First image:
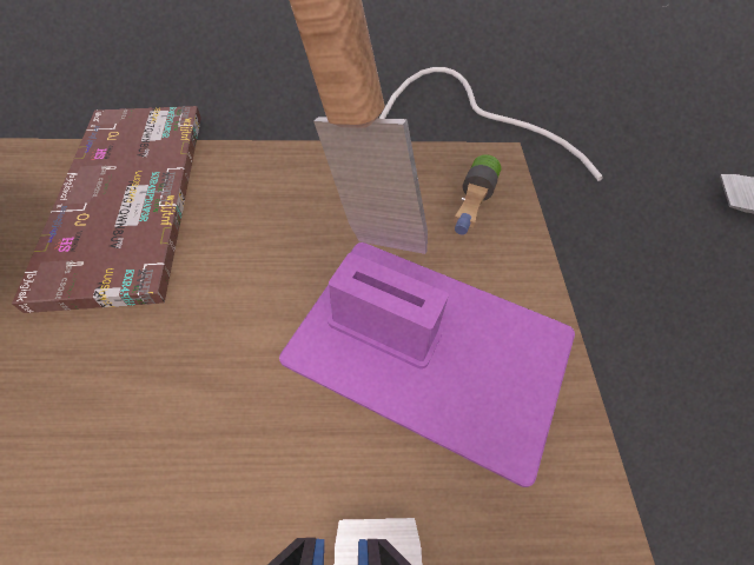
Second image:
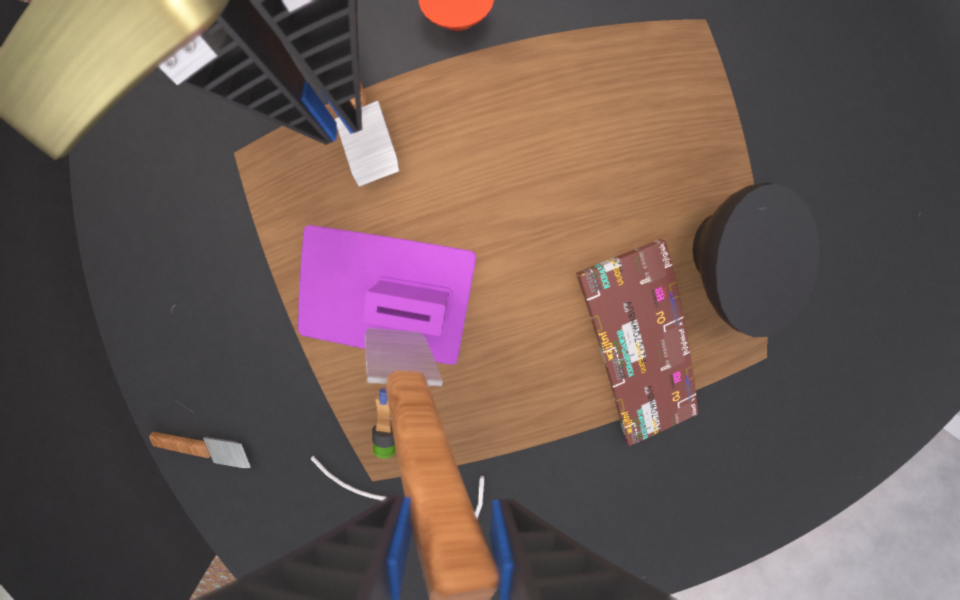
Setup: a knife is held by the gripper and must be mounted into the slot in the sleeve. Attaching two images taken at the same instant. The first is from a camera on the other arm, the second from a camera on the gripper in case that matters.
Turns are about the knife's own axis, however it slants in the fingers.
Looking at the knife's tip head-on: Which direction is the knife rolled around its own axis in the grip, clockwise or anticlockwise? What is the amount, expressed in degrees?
Anticlockwise, 8.6°
